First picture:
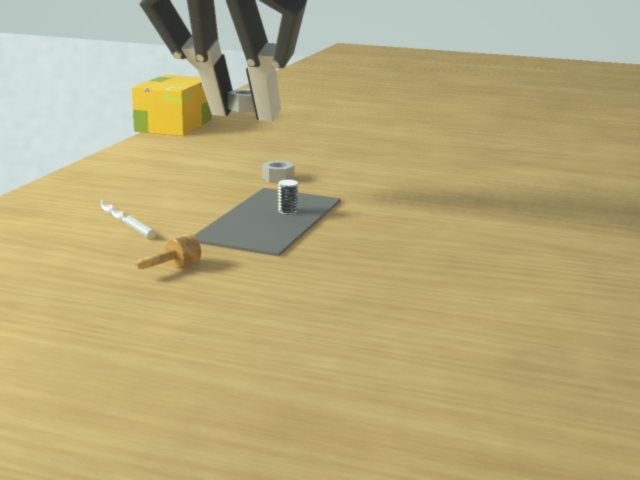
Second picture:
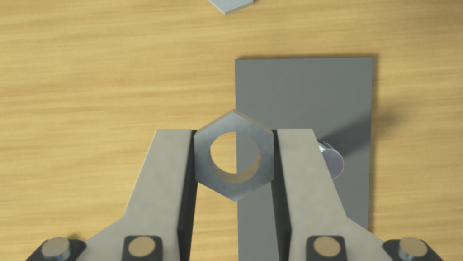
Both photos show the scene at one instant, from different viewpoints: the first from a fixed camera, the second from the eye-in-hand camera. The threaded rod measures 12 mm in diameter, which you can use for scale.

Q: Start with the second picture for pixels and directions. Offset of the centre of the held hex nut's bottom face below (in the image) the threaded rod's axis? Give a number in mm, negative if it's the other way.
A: -13
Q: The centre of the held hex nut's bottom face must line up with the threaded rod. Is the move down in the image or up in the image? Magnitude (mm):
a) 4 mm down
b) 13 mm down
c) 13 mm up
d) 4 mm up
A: b
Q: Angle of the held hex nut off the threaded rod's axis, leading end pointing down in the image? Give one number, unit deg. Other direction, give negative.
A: 0
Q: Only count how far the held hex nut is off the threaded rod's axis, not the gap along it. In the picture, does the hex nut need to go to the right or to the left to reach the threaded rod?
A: It needs to go to the right.
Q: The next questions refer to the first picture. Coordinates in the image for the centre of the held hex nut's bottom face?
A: (246,109)
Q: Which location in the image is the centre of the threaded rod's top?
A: (288,182)
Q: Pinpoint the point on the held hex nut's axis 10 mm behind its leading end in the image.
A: (246,92)
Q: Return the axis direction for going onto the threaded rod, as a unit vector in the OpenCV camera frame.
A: [-0.03, 0.93, 0.36]
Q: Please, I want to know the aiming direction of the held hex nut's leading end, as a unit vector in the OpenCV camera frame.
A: [-0.03, 0.93, 0.36]
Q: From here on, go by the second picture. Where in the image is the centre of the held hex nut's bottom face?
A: (234,149)
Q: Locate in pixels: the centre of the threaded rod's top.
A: (328,165)
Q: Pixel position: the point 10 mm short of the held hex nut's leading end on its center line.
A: (234,157)
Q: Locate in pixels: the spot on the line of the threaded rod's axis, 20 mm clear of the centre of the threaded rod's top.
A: (342,179)
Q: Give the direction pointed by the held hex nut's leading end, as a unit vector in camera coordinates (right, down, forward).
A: [0.00, -0.15, 0.99]
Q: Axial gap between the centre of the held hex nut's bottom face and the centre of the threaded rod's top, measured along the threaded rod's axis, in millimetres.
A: 38 mm
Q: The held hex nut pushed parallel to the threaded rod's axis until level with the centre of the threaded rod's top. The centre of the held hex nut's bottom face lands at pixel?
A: (234,129)
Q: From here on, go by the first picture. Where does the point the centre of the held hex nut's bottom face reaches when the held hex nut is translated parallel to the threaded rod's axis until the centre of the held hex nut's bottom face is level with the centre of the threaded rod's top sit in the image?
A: (246,169)
